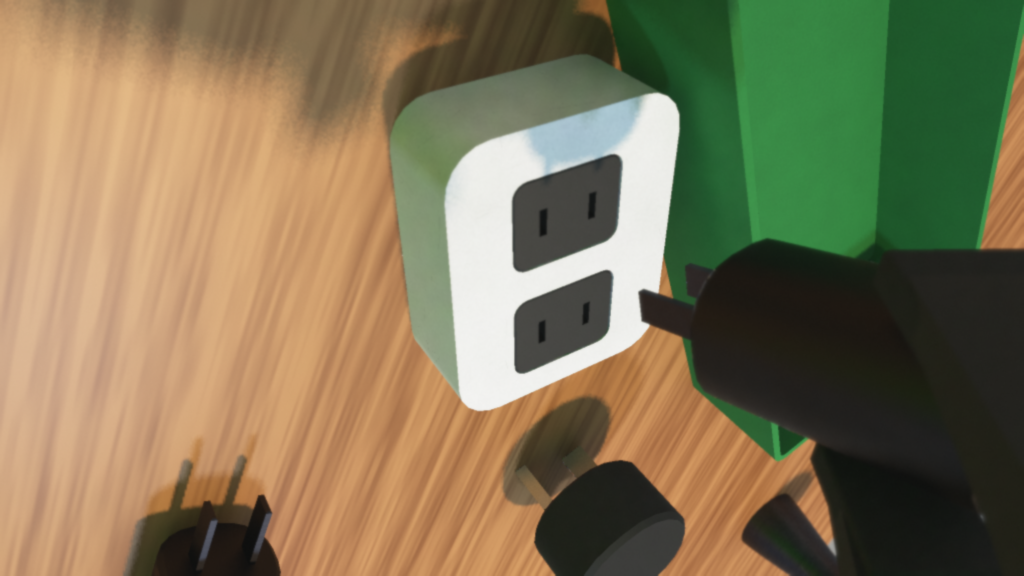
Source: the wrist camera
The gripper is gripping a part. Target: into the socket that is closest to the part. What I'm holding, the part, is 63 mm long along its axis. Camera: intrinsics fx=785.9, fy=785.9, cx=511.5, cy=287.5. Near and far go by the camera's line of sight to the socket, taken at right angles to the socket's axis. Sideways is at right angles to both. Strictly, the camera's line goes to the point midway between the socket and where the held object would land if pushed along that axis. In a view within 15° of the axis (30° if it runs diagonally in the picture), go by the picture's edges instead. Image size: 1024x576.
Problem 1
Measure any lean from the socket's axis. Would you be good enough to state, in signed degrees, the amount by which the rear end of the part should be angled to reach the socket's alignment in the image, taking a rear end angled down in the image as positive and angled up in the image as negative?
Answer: +16°
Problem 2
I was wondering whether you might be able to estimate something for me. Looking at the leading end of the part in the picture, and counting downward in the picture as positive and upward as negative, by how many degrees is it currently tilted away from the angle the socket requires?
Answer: +16°
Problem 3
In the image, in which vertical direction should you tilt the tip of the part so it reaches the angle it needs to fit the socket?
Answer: Up
